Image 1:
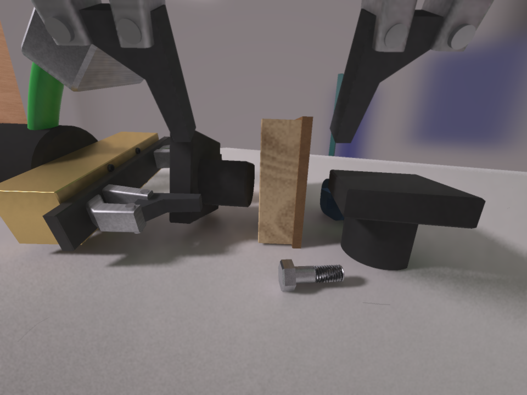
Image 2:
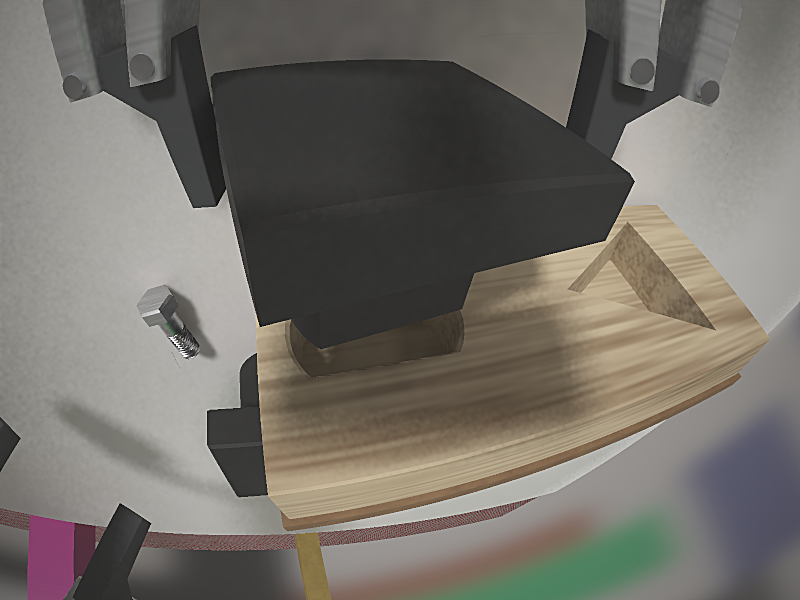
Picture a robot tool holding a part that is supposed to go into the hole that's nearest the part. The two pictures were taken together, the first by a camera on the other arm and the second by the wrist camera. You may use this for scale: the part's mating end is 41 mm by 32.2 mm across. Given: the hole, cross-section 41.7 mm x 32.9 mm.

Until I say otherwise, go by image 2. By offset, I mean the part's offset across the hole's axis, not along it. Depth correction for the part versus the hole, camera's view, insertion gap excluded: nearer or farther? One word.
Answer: nearer
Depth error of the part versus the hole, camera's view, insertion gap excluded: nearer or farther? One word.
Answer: farther
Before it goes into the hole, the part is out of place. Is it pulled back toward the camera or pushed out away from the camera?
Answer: Pushed out
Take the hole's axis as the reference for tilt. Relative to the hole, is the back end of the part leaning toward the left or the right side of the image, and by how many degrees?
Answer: Toward the right side, 4 degrees
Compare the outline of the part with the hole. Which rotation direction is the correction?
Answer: Clockwise
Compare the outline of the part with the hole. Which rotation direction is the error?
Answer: Counterclockwise
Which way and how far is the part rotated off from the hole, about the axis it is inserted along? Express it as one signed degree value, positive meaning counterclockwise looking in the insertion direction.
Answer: +11°
